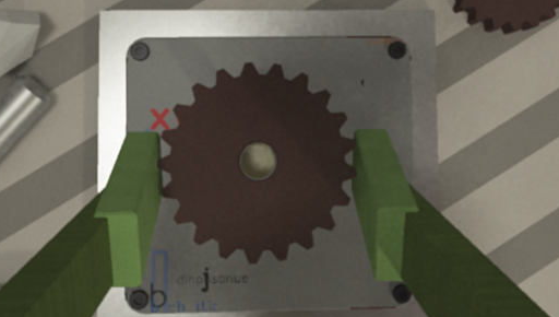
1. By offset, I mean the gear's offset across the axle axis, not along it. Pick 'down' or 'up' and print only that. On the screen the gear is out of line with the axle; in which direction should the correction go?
down
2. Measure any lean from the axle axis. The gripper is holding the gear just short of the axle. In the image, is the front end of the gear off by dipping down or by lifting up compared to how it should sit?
down
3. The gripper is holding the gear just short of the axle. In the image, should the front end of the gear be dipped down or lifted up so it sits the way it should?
up
